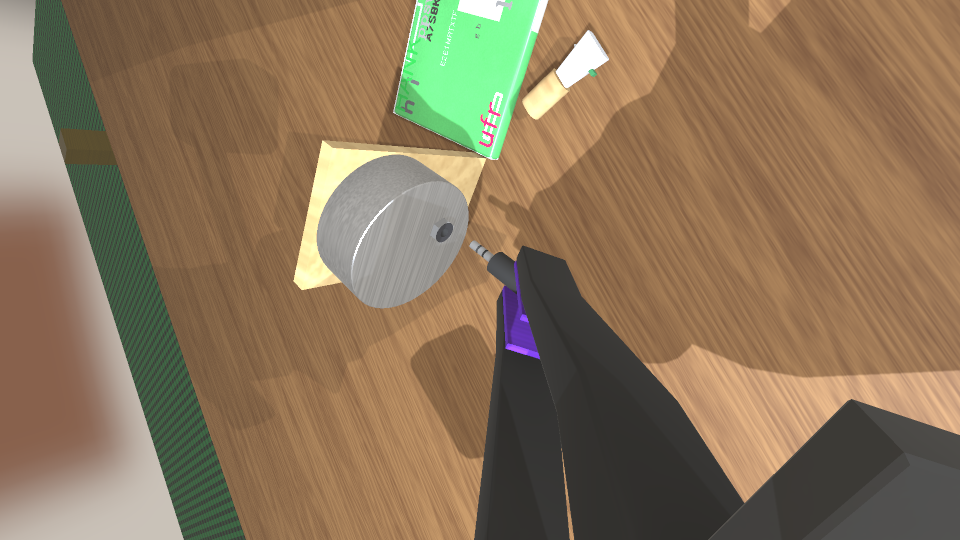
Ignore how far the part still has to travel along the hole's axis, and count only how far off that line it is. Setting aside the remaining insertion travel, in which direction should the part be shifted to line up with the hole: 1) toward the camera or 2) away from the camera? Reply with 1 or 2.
1

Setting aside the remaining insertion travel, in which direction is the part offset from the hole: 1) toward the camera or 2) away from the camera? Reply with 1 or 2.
2

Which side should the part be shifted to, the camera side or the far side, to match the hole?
The camera side, 6 mm.

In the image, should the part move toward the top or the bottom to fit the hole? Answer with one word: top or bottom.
bottom
